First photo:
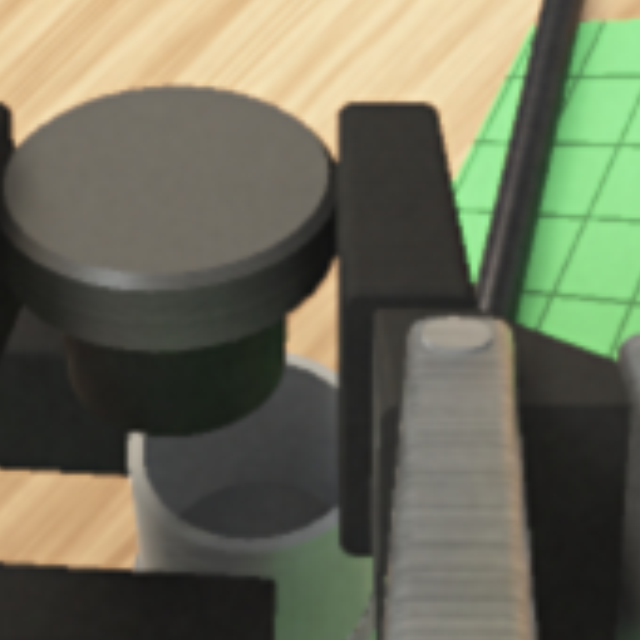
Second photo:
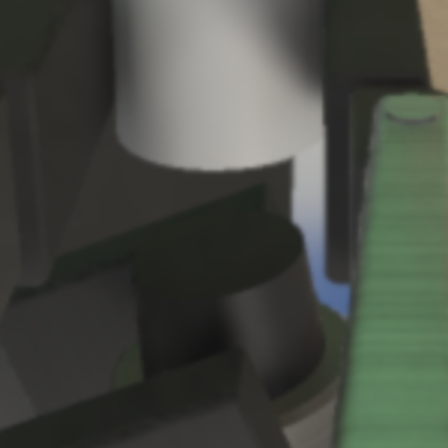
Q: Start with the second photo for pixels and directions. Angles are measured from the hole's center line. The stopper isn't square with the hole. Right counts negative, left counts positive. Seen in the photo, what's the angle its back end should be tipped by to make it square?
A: 7°
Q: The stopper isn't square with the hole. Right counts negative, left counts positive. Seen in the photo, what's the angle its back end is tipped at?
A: -7°
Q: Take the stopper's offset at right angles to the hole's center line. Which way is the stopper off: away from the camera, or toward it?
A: toward
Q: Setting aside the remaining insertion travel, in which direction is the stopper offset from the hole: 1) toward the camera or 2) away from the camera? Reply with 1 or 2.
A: 1
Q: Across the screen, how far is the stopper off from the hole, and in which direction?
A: 1 mm to the left
